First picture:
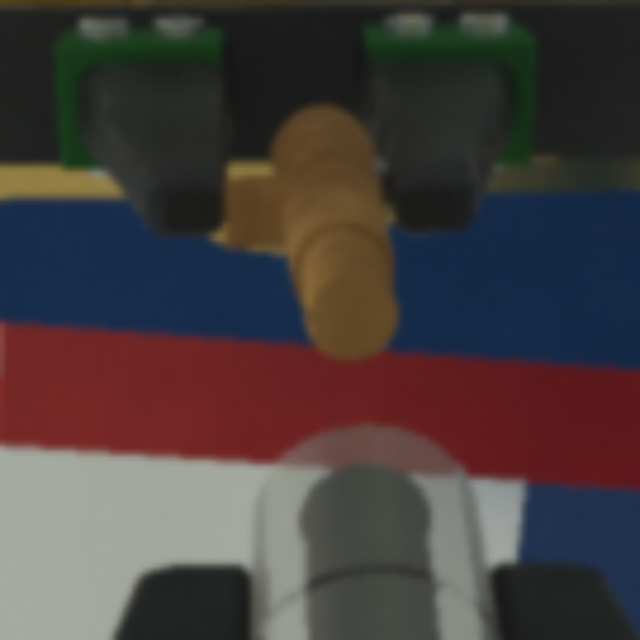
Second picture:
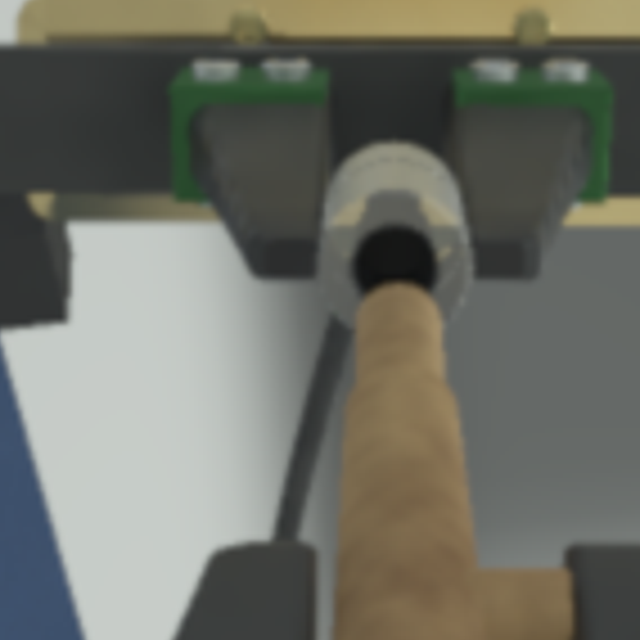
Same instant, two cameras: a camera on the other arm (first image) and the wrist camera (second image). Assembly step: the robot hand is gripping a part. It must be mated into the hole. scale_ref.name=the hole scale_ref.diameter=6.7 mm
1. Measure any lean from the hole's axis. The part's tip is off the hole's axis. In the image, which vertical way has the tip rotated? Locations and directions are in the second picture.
Up

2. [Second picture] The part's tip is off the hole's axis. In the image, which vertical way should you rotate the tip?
Down

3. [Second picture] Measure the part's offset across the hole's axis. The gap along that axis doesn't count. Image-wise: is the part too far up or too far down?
Too far up
